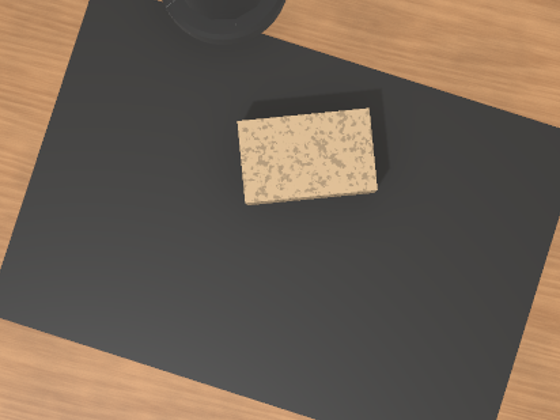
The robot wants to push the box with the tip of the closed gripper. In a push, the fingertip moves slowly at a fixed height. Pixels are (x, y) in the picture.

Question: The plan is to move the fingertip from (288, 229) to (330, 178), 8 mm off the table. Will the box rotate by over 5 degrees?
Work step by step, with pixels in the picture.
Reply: In the picture, it goes mostly up.
The center of mass is at (307, 157).
The push's line passes right of the center of mass.
Pushing up, right of the center of mass, turns it counterclockwise.
Answer: Yes.
